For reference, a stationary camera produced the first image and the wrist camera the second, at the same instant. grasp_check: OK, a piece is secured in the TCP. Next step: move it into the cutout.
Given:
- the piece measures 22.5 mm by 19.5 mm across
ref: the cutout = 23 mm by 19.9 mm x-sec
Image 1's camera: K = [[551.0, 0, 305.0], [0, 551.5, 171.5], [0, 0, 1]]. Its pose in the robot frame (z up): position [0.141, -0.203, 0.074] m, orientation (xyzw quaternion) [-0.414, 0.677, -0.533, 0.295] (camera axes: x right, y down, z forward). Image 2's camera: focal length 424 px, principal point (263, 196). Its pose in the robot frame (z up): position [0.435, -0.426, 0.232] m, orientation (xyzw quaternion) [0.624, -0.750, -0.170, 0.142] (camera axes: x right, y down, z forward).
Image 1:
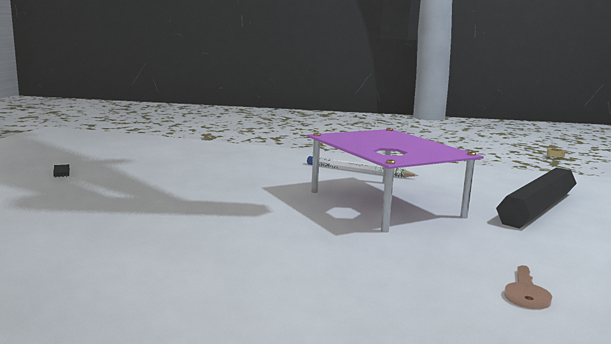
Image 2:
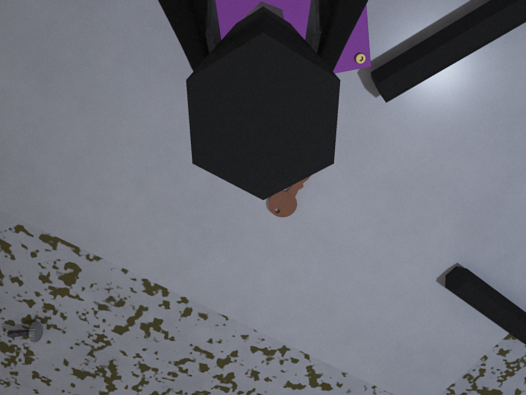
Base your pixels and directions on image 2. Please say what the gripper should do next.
Turn the piece 10° counterclockwise, as seen from its tail end. Shift the piece 1.1 mm right. Then guide it straight in.
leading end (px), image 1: (398, 38)
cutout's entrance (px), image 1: (390, 151)
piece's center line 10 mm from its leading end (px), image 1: (399, 22)
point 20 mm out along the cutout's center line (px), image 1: (392, 121)
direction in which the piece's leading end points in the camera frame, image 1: [-0.04, 0.97, 0.26]
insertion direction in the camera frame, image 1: [-0.04, 0.97, 0.26]
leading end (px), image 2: (263, 39)
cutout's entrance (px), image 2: (265, 25)
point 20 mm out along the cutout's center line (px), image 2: (265, 28)
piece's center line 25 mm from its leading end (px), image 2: (263, 47)
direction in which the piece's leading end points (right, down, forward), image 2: [0.00, -0.43, 0.90]
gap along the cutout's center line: 71.4 mm
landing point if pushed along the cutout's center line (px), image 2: (263, 26)
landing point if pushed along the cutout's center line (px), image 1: (389, 151)
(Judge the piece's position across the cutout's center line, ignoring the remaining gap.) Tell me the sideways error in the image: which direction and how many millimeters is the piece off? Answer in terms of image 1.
Left, 0.8 mm
